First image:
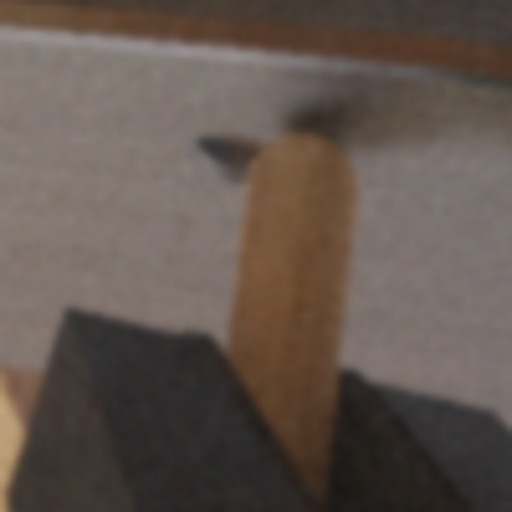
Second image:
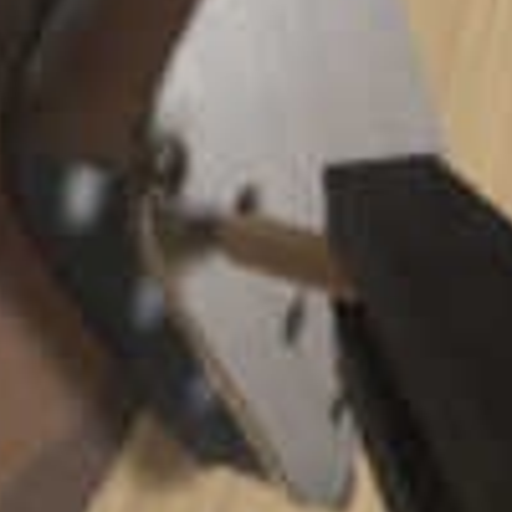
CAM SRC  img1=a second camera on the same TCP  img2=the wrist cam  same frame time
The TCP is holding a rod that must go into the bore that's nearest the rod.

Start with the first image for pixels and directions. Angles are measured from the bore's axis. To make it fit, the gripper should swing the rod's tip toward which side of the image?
Right
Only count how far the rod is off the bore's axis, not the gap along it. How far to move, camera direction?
5.0 mm away from the camera.
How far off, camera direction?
5.0 mm too close to the camera.
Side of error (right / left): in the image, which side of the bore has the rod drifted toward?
Right
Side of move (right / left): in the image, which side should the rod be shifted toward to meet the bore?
Left
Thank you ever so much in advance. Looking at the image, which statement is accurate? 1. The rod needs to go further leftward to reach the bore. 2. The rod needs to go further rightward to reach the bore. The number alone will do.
1
